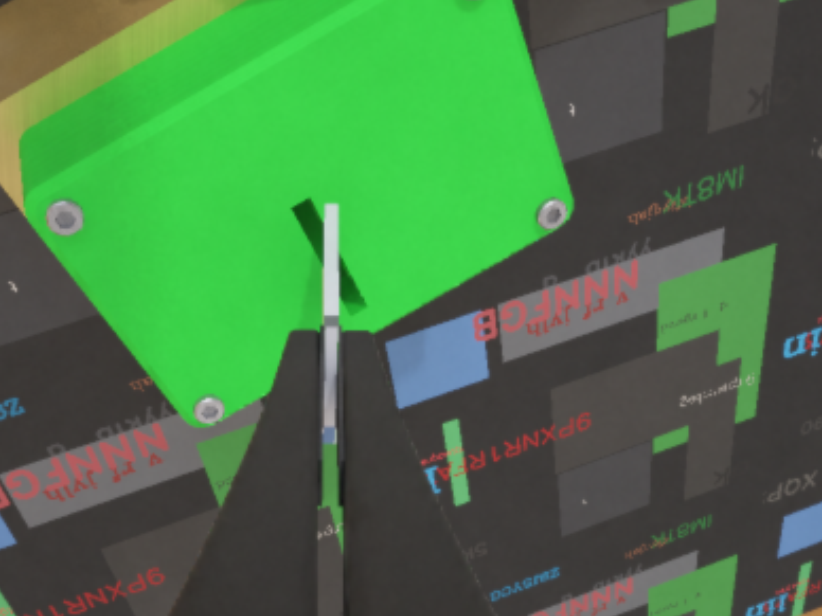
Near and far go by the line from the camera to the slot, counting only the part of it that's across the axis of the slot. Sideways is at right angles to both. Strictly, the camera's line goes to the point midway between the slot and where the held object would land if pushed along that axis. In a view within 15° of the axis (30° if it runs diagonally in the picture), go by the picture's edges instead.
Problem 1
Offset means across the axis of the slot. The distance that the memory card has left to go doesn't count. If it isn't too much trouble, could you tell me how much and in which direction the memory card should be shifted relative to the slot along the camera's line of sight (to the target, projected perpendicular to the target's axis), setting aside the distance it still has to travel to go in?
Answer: 0.8 mm away from the camera
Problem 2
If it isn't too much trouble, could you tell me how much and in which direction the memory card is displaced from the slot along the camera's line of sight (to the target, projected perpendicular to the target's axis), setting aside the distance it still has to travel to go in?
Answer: 0.8 mm toward the camera
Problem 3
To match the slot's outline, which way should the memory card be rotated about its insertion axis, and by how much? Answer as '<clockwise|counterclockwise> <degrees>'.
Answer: counterclockwise 25
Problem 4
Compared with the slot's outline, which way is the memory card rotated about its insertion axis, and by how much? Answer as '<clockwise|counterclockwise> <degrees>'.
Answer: clockwise 25
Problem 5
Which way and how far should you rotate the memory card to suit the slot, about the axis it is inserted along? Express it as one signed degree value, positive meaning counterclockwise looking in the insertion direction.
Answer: +25°
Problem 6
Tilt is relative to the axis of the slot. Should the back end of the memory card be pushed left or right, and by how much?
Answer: Right, 18°
